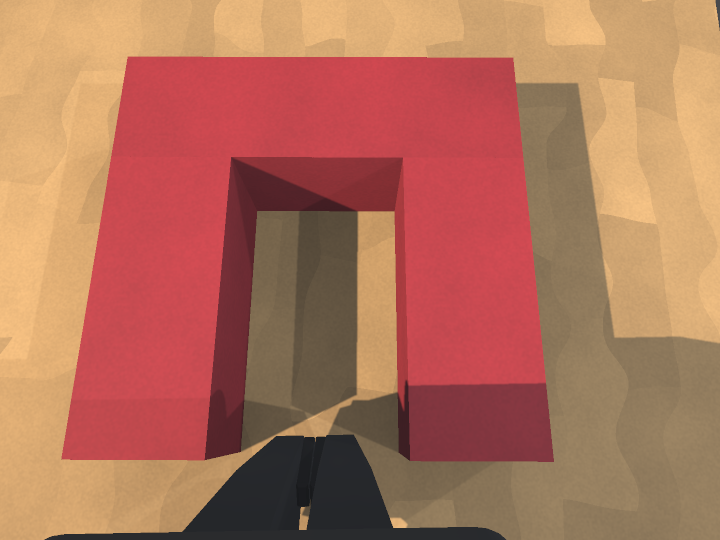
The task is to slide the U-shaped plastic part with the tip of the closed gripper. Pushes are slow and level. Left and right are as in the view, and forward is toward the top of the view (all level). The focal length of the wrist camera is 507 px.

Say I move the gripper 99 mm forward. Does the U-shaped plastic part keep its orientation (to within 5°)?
Yes.

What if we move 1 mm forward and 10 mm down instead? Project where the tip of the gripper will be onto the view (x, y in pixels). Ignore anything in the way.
(319, 440)

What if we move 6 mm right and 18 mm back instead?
(343, 537)

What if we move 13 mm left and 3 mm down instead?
(258, 445)
